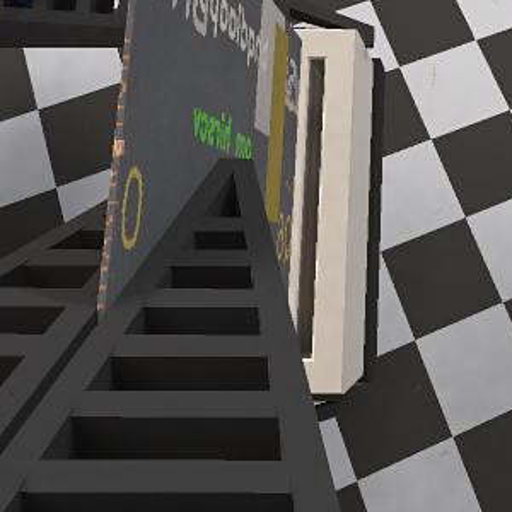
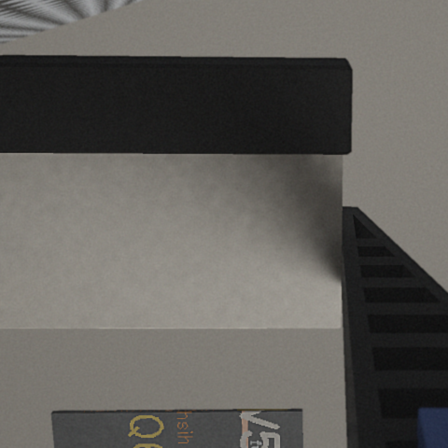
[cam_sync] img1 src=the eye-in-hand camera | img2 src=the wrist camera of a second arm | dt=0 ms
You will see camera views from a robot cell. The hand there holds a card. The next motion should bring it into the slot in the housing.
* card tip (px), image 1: (291, 197)
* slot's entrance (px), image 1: (310, 202)
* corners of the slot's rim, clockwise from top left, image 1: (309, 58), (325, 58), (311, 358), (294, 358)
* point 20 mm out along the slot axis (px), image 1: (292, 195)
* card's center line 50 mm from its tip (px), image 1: (219, 167)
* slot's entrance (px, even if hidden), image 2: (175, 308)
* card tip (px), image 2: (177, 410)
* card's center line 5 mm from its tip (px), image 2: (178, 430)
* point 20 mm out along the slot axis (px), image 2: (178, 394)
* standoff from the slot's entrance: 24.1 mm
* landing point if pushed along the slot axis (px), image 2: (173, 307)
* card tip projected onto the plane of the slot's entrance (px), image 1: (312, 205)

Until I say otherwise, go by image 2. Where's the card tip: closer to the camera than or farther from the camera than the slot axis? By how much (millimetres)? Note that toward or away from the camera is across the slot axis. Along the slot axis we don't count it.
farther, 0.6 mm

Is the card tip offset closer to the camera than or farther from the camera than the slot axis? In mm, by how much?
farther, 0.6 mm

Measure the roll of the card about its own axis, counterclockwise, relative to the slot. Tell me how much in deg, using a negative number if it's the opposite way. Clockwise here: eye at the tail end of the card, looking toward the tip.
0

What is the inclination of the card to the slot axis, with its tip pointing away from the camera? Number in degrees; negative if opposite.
0
